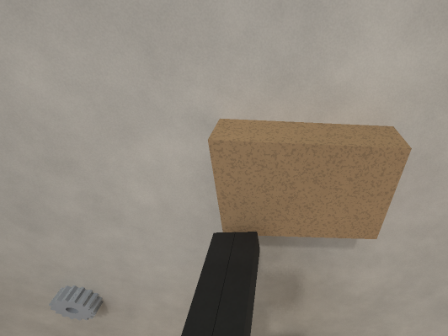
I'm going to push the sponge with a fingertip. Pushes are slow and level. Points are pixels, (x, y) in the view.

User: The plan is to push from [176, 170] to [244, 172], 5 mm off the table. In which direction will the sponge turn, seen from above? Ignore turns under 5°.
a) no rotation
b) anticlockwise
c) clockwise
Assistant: a
